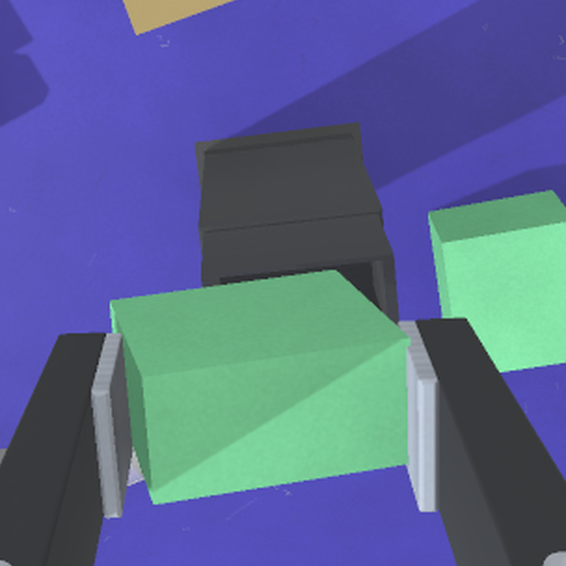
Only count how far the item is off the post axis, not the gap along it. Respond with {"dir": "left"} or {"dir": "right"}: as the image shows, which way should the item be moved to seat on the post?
{"dir": "right"}
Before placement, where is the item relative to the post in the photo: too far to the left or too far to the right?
It's too far to the left.
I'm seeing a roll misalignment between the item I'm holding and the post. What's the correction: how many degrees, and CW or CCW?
3.6° CCW
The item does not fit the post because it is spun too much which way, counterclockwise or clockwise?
clockwise
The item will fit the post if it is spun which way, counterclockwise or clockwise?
counterclockwise
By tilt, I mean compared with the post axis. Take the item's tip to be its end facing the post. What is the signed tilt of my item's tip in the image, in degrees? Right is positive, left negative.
-14.5°
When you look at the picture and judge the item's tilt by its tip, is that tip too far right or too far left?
The tip is too far left.
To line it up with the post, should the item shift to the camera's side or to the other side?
the other side
